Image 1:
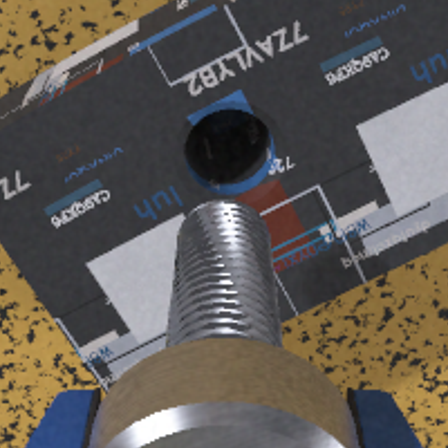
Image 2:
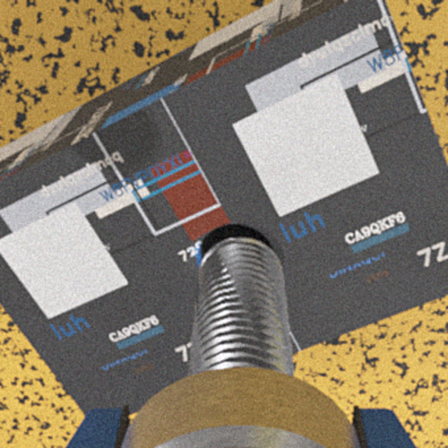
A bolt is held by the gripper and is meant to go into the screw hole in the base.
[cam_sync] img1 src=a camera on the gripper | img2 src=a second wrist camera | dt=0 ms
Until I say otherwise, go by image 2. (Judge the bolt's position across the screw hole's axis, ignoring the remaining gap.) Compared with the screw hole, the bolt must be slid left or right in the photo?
Left
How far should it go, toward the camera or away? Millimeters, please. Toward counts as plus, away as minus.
-8.7 mm
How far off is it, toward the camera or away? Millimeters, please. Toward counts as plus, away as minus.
+8.7 mm
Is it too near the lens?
Yes
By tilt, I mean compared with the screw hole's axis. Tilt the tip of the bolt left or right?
Right
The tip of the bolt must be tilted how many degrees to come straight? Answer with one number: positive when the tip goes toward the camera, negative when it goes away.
+3°
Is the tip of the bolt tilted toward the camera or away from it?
away
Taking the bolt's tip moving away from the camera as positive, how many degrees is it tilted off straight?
3°
